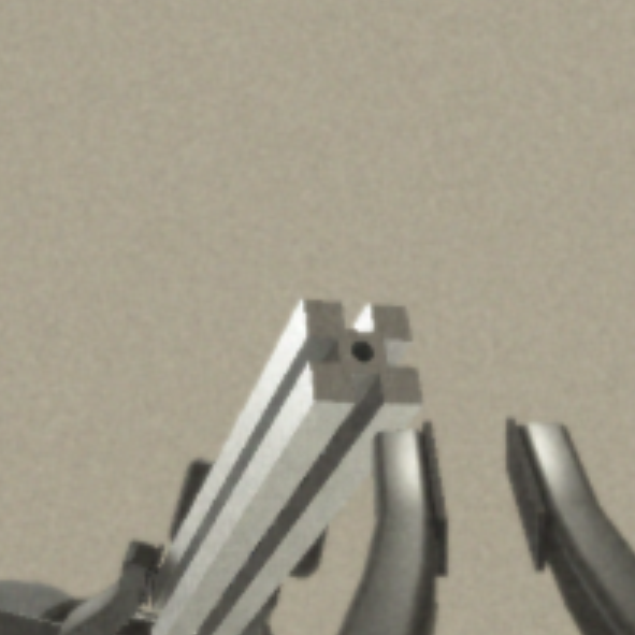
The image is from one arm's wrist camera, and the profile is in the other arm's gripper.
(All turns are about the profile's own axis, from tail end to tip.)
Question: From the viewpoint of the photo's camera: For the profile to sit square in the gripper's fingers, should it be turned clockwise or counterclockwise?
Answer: Clockwise
